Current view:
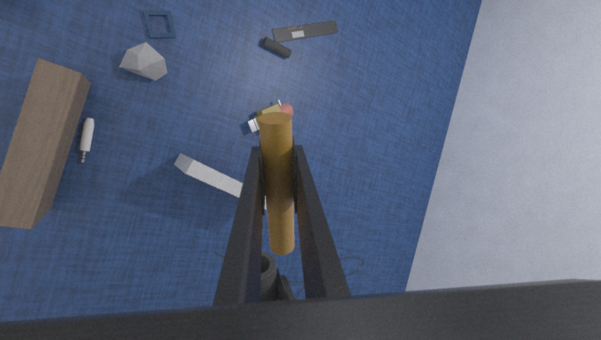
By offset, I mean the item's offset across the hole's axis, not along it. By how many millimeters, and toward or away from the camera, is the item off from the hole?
5.1 mm toward the camera.
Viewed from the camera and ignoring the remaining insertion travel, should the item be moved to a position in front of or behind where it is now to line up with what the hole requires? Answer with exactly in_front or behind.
behind
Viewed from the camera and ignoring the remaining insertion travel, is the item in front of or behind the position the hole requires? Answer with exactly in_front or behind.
in_front
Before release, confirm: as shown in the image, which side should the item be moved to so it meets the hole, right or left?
Left
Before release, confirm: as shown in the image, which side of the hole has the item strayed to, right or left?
Right
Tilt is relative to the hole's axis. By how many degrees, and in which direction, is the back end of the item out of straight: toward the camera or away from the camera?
2°, toward the camera
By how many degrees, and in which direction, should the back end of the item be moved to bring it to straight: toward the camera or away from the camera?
2°, away from the camera
